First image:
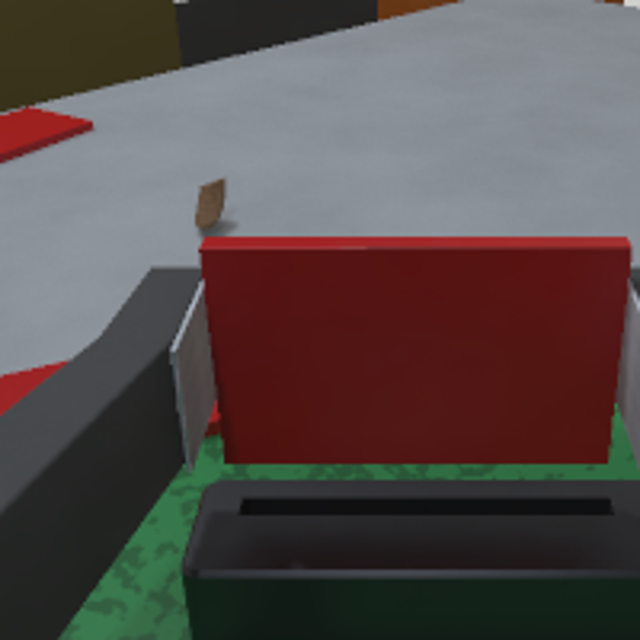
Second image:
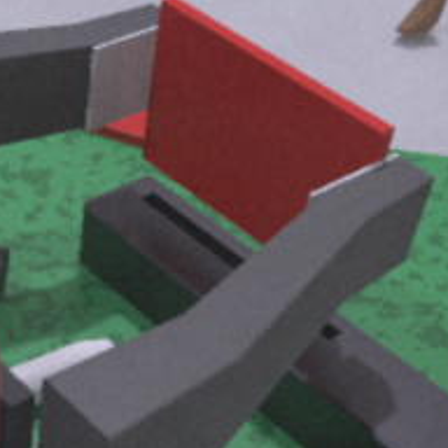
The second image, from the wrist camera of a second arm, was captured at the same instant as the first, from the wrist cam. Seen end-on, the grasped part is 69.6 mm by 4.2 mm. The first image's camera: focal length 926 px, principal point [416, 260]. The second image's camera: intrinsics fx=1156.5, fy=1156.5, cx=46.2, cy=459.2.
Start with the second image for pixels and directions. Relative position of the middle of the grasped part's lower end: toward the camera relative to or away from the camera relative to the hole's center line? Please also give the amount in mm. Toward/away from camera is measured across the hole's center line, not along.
1 mm away

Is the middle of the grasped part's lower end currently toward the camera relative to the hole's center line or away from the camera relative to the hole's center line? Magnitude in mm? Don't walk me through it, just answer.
1 mm away

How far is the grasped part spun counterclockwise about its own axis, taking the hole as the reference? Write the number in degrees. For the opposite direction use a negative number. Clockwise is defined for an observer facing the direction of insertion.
0.0

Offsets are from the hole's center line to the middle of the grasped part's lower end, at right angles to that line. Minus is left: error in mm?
-2 mm

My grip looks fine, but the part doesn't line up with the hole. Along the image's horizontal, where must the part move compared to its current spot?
To the right of it.

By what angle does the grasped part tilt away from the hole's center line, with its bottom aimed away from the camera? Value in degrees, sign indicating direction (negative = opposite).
-0.2
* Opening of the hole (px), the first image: [426, 505]
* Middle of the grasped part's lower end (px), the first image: [416, 457]
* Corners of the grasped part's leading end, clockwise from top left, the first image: [228, 450], [603, 449], [608, 464], [224, 465]
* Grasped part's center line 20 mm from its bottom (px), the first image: [416, 365]
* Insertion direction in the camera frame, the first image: [0.00, 0.89, 0.45]
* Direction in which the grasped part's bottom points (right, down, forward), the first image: [0.00, 0.89, 0.45]
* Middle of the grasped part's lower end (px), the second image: [237, 221]
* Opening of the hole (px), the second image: [235, 261]
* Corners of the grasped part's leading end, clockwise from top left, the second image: [141, 158], [153, 153], [346, 291], [334, 297]
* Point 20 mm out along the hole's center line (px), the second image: [249, 196]
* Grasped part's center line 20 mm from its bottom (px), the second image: [251, 151]
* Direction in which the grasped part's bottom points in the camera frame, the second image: [-0.05, 0.67, 0.74]
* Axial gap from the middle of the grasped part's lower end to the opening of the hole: 12 mm
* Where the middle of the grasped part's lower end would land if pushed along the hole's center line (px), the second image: [230, 258]
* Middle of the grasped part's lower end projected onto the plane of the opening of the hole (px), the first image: [416, 506]

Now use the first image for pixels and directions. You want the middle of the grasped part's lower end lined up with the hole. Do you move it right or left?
Right
